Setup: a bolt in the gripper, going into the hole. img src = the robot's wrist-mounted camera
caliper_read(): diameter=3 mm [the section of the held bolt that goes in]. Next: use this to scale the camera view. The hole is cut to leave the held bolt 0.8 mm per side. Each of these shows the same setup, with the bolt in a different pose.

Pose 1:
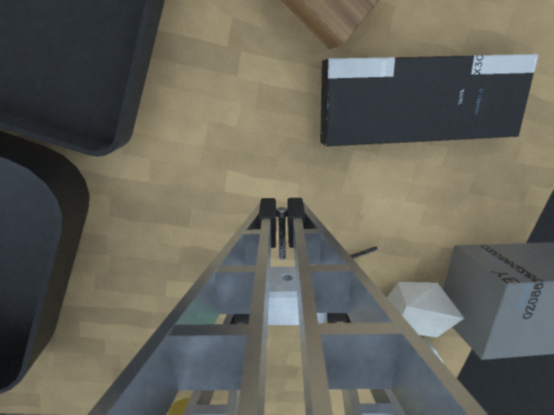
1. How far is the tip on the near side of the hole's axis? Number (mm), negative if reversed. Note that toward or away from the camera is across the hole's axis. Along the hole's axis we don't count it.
0.9
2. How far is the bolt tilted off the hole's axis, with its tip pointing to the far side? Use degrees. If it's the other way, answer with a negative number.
0

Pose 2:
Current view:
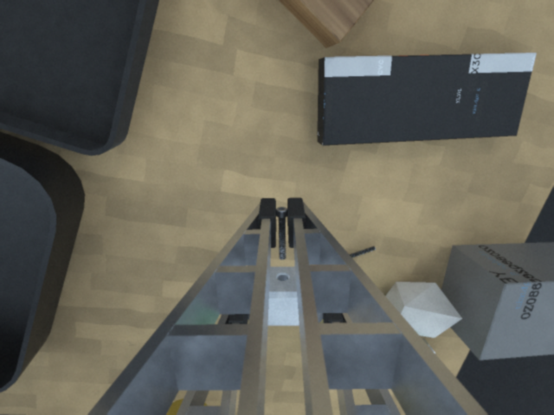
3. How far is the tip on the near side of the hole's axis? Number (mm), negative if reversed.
0.0
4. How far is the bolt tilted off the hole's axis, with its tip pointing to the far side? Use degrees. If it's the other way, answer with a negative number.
0

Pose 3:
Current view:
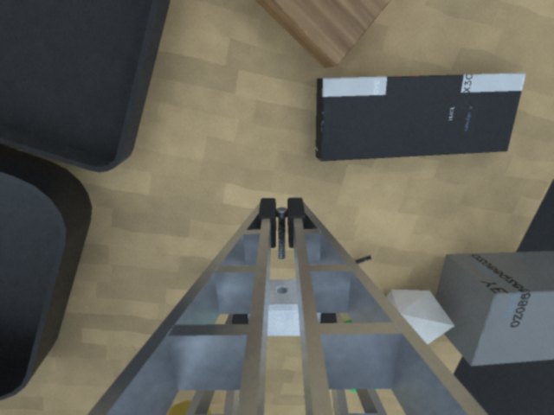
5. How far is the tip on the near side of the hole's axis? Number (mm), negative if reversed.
3.1
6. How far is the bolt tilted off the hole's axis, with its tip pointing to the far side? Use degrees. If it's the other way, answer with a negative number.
1

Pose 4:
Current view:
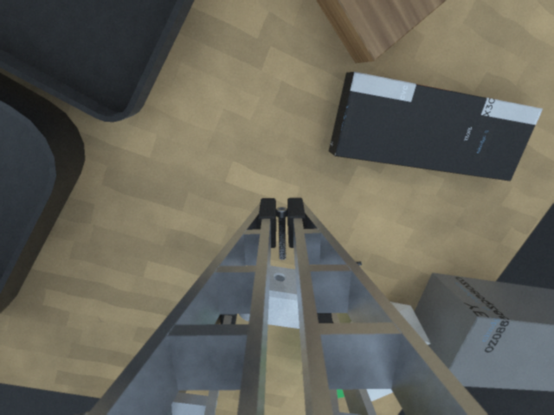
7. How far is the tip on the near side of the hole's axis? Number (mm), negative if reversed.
0.9
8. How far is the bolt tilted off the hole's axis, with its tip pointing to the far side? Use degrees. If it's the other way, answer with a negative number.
2

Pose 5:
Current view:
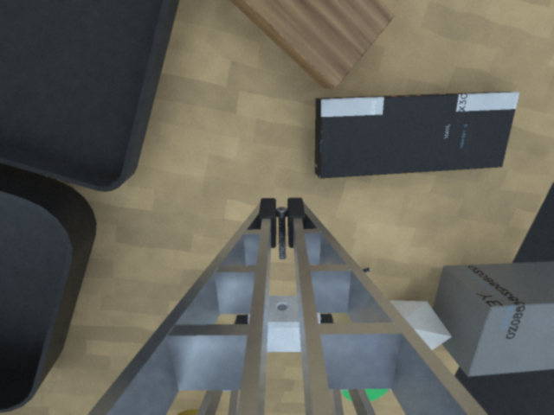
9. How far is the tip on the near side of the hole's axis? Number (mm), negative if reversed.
3.8
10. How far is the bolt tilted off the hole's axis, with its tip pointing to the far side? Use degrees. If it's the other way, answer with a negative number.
0

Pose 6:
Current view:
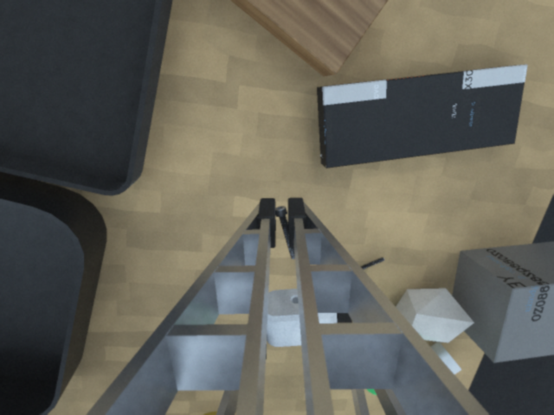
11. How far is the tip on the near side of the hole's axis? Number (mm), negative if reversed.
4.4
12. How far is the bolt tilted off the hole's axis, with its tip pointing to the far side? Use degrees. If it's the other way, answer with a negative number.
-4

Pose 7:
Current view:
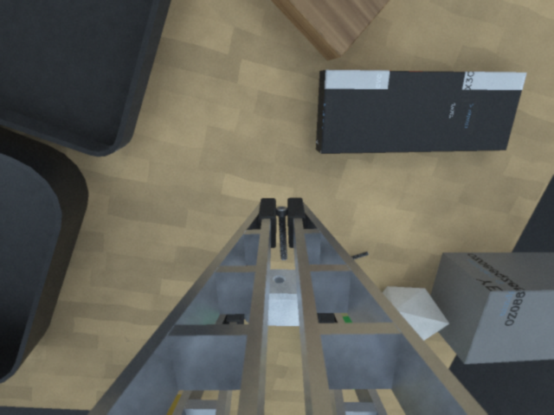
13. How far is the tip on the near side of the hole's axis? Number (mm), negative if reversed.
5.6
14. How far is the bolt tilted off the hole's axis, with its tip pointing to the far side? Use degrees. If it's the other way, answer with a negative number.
-3

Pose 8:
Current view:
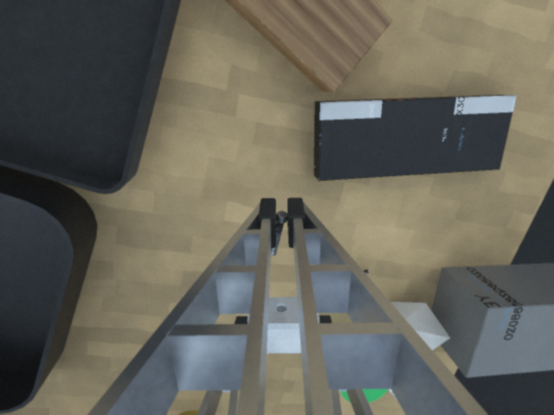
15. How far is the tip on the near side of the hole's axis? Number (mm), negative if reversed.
-0.1
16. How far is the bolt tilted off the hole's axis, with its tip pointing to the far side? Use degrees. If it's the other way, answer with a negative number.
15
